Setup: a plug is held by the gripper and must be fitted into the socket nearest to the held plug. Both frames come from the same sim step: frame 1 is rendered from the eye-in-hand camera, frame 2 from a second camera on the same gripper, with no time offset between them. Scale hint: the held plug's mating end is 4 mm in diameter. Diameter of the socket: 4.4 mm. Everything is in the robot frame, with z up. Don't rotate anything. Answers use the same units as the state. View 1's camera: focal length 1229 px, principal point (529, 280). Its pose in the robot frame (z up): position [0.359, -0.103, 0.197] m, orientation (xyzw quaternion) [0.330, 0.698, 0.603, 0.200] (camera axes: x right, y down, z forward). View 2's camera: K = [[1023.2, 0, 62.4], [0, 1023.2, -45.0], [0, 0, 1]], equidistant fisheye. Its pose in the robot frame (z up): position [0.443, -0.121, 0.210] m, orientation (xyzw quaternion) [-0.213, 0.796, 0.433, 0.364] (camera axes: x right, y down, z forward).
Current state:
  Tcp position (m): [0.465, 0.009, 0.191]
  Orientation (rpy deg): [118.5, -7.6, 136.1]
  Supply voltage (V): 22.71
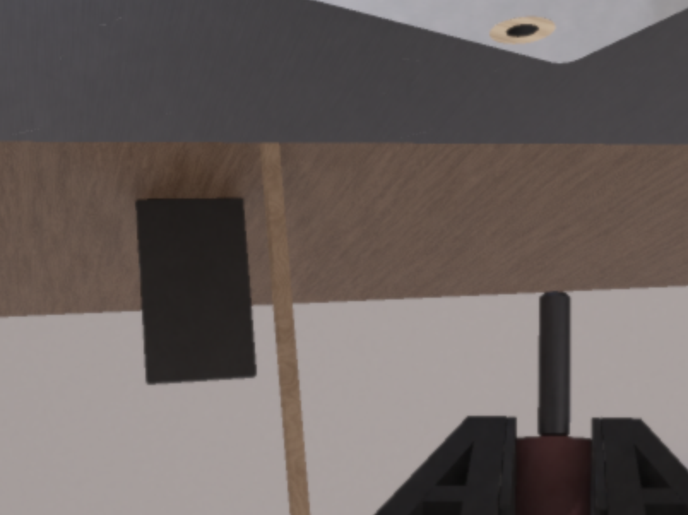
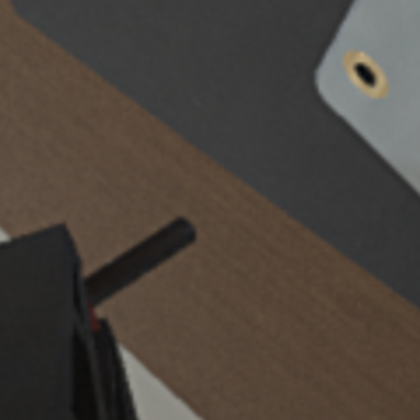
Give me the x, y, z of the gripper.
[0.465, 0.009, 0.191]
